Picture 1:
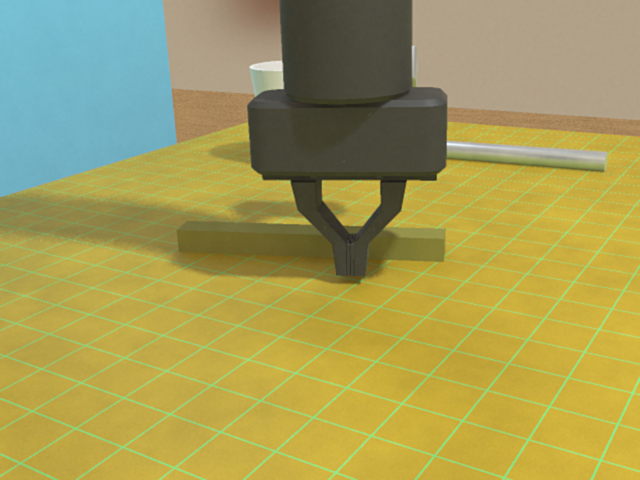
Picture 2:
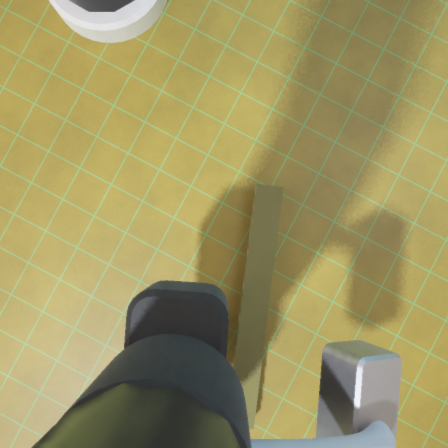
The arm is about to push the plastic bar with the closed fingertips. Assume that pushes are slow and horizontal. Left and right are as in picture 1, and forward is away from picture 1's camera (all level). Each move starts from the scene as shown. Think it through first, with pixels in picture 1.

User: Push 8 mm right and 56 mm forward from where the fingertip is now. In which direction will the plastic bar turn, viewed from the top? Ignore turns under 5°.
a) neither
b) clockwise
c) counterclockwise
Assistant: Center of mass: [309, 240]
Path: [352, 269] to [361, 237]
Looking along the push, its line passes 32 mm right of the center of mass.
Pushing on the right turns it counterclockwise.
Answer: c

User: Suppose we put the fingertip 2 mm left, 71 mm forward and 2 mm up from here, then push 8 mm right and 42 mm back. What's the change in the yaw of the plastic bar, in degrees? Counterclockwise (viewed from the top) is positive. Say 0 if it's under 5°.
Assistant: Center of mass: [309, 240]
Path: [344, 226] to [359, 248]
Looking along the push, its line passes 27 mm left of the center of mass.
Pushing on the left turns it clockwise.
Answer: -20

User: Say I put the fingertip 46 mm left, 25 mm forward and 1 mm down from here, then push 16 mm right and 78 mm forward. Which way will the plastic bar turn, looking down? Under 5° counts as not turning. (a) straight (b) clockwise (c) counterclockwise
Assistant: Center of mass: [309, 240]
Path: [275, 259] to [303, 218]
Looking along the push, its line passes 16 mm left of the center of mass.
Pushing on the left turns it clockwise.
Answer: b

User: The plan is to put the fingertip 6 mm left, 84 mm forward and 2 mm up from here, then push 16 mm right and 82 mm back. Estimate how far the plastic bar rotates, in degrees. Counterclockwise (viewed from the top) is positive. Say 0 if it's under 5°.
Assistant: Center of mass: [309, 240]
Path: [339, 221] to [369, 264]
Looking along the push, its line passes 26 mm left of the center of mass.
Pushing on the left turns it clockwise.
Answer: -32

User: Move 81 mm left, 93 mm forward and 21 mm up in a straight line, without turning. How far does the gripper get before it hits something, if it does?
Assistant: Path of the gripper's tip: [352, 269] to [228, 195]
Height above the table: 6 mm to 27 mm
After 39 mm, a finger hits the plastic bar at [324, 234].
Answer: About 39 mm

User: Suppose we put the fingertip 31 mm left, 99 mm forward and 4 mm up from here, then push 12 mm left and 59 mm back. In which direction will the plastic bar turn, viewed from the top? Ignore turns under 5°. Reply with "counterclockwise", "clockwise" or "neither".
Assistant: Center of mass: [309, 240]
Path: [301, 213] to [280, 242]
Looking along the push, its line passes 16 mm right of the center of mass.
Pushing on the right turns it counterclockwise.
Answer: counterclockwise
